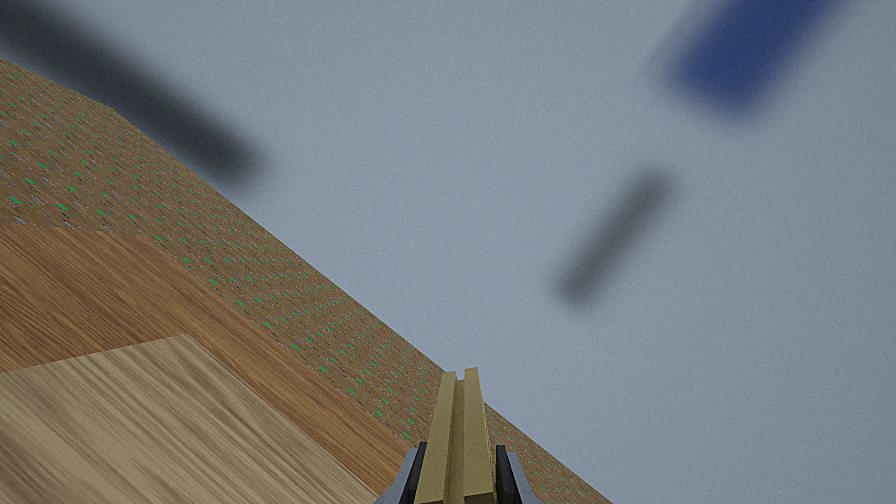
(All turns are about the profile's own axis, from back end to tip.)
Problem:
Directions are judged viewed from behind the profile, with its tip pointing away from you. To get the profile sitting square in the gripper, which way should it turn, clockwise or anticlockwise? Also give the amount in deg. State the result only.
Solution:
12 degrees clockwise
